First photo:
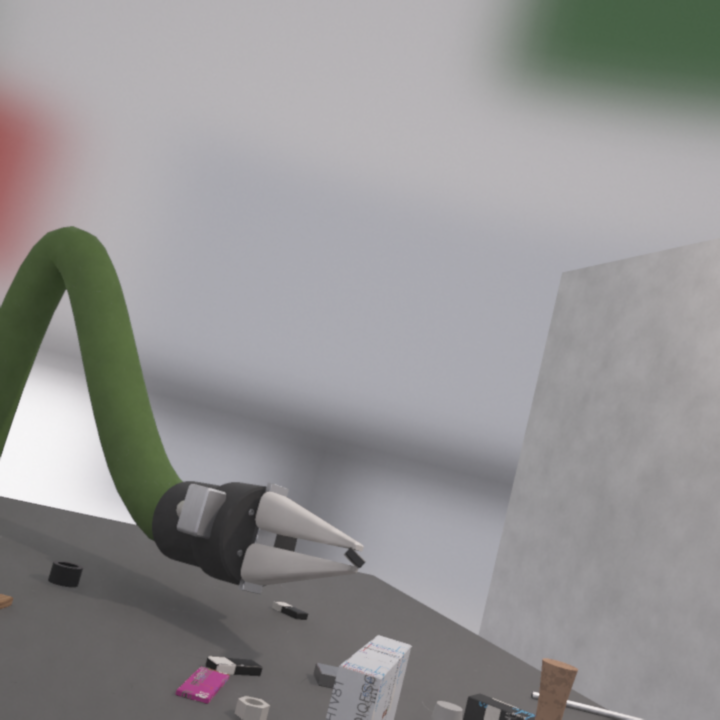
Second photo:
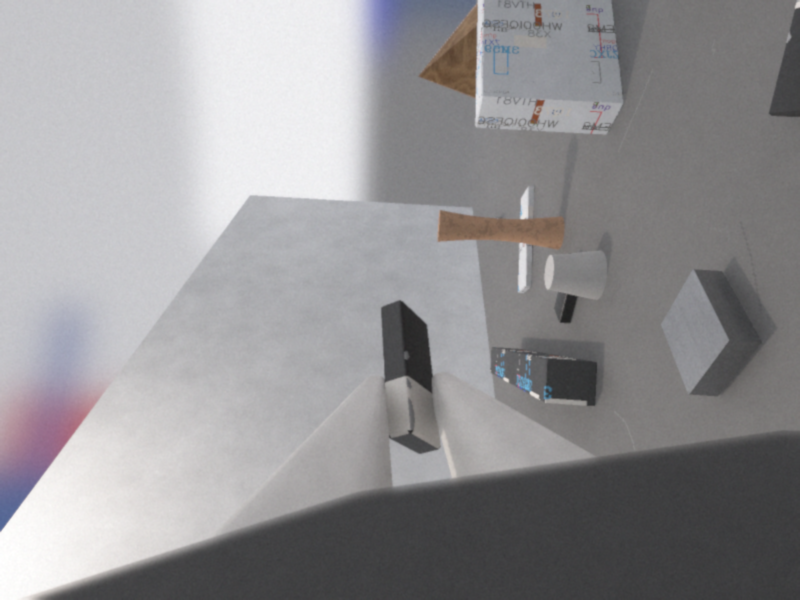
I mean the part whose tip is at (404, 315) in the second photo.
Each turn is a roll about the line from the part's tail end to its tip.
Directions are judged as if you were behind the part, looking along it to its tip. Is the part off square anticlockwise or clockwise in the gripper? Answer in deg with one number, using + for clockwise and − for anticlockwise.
-30
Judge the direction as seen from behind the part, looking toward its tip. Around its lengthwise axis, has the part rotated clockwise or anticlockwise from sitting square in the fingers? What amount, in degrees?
anticlockwise, 30°
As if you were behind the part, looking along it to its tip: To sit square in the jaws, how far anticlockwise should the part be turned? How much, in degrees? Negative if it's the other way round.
-30
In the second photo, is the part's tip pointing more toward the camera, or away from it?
away
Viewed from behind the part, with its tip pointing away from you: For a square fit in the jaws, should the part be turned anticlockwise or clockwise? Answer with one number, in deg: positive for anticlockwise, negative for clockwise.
-30
